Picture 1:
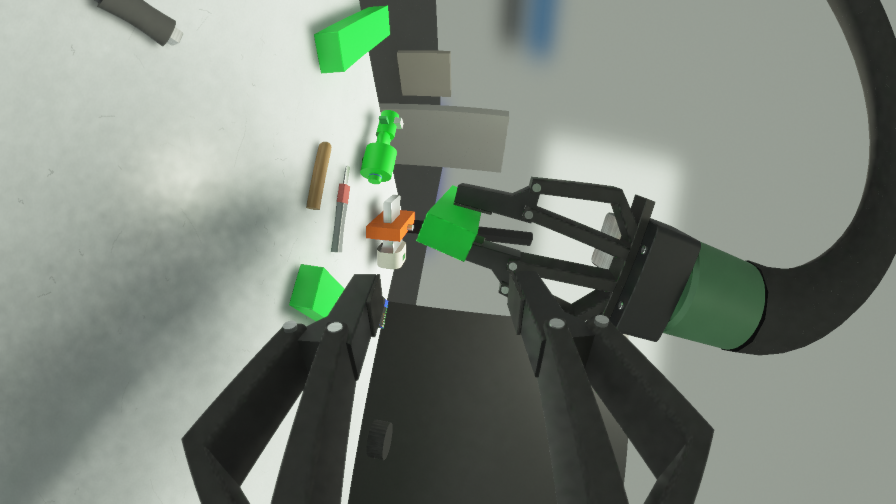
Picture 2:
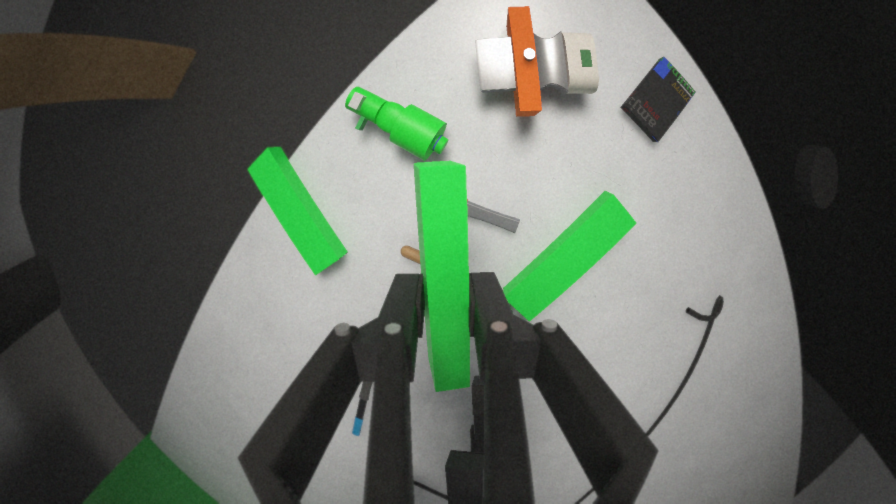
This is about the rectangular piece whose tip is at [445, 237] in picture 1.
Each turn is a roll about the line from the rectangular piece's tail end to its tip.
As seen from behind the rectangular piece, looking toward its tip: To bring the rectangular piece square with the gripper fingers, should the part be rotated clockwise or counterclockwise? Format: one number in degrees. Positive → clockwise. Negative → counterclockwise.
9
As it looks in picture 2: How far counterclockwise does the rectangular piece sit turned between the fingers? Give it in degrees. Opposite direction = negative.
9
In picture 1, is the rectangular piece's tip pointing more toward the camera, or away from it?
toward
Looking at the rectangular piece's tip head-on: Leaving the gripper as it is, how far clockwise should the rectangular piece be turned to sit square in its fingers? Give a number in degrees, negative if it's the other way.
-9
